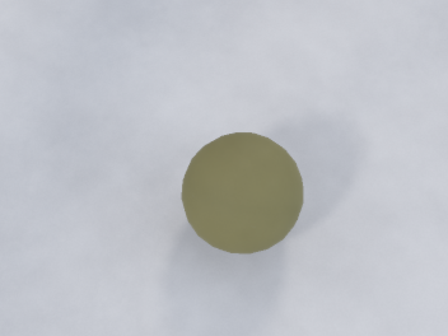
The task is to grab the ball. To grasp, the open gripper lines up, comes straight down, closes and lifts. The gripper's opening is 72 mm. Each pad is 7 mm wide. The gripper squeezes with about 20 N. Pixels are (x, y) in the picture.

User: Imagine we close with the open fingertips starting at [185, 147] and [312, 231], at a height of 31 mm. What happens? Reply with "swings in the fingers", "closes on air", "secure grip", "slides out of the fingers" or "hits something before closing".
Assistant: secure grip
